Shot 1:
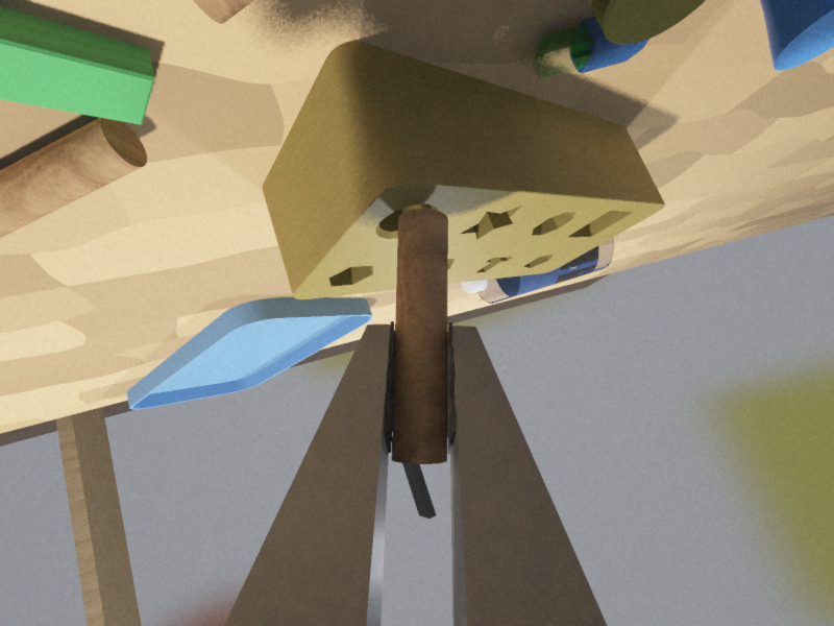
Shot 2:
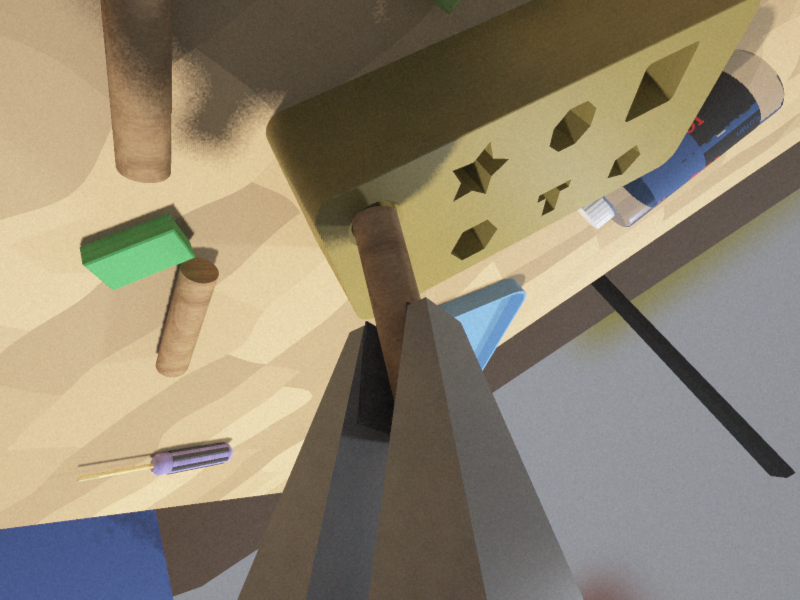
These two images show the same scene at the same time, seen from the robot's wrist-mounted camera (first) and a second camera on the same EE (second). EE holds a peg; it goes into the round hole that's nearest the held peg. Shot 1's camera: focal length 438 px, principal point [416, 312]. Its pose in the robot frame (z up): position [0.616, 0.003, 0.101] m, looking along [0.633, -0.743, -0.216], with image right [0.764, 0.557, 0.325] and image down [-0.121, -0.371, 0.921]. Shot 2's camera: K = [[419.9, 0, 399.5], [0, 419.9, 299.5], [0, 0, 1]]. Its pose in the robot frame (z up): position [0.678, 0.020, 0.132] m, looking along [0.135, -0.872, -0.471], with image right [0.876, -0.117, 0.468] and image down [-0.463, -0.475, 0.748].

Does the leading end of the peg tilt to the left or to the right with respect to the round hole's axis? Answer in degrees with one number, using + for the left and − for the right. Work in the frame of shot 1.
-20
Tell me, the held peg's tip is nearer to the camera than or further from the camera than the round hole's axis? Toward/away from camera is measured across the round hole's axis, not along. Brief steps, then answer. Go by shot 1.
Shot 1: leading end at [423, 219], round hole at [407, 222]
Shot 2: leading end at [374, 218], round hole at [376, 224]
Let g be the gap along the axis, d the offset away from shot 1's camera, and s the offset to the right in shot 1
s ≈ 4.7 mm
In shot 1 it looks 0.8 mm out along the axis: 0.91 g + 0.4 d - 0.01 s = 0.8
In shot 2 it looks 0.5 mm across the axis (right is positive): 0.53 d + 0.85 s = 0.5
Solving: g = 3.8 mm, d = -6.6 mm
Final answer: Nearer
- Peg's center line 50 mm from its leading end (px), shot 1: [420, 397]
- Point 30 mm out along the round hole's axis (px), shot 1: [440, 313]
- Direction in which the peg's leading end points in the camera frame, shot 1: [0.02, -0.98, 0.20]
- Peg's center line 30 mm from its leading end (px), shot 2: [398, 310]
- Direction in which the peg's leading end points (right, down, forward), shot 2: [-0.24, -0.93, 0.28]
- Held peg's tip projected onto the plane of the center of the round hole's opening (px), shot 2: [369, 210]
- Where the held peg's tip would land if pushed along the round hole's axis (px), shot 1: [418, 207]
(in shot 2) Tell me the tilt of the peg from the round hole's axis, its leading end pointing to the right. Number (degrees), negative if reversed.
17
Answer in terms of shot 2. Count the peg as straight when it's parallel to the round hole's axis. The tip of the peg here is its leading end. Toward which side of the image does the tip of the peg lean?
Right
